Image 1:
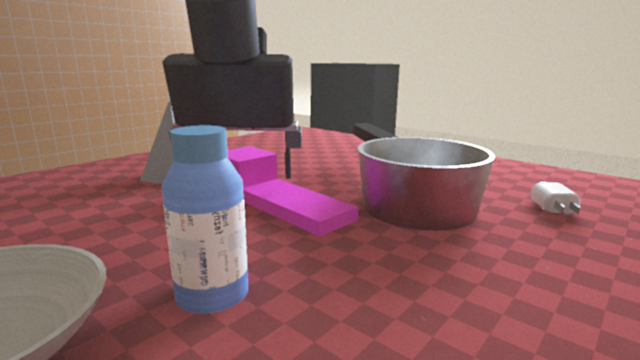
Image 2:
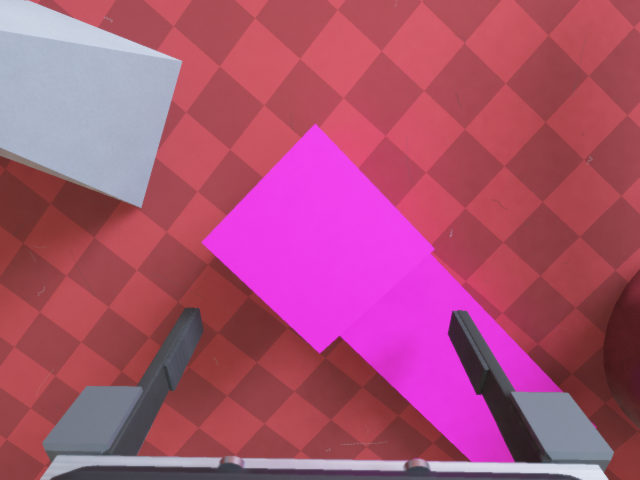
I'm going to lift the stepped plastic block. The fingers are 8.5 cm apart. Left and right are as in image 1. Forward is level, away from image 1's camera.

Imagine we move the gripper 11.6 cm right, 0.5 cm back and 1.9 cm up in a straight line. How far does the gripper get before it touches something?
About 3.4 cm
